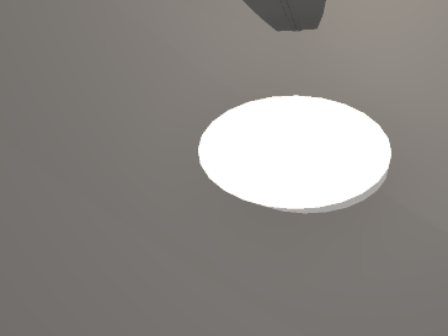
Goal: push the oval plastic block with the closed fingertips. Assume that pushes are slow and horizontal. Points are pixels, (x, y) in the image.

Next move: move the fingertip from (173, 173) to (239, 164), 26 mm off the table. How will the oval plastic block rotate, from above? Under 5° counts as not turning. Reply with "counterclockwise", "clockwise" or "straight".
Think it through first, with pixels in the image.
In the image, it goes mostly right.
The center of mass is at (300, 158).
The push's line passes through the center of mass.
Pushing right, through the center of mass, slides it with almost no turn.
Answer: straight
